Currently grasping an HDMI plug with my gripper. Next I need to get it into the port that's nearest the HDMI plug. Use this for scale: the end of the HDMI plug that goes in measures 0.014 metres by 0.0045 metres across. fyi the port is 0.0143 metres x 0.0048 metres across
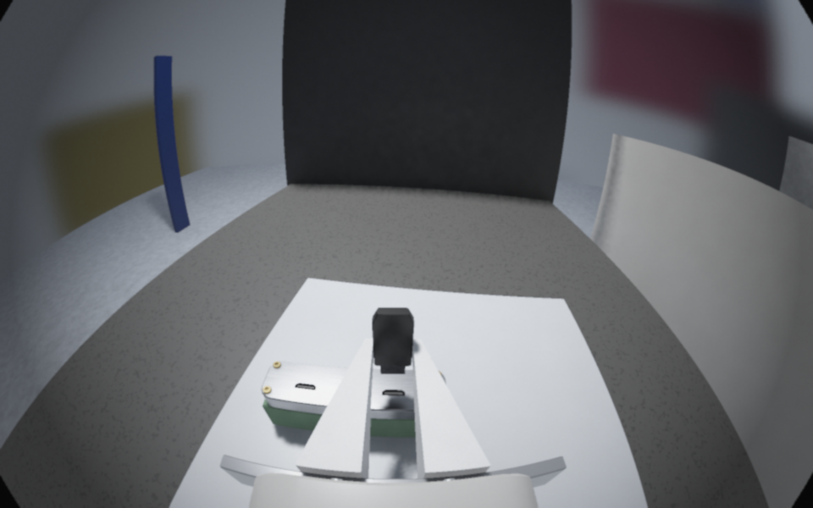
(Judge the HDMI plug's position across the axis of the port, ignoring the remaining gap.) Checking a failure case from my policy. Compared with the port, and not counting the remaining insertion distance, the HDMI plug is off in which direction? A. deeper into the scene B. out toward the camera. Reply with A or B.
A
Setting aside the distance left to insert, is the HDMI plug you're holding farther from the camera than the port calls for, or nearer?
Farther
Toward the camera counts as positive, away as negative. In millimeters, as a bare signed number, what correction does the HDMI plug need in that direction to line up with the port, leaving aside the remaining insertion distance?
3
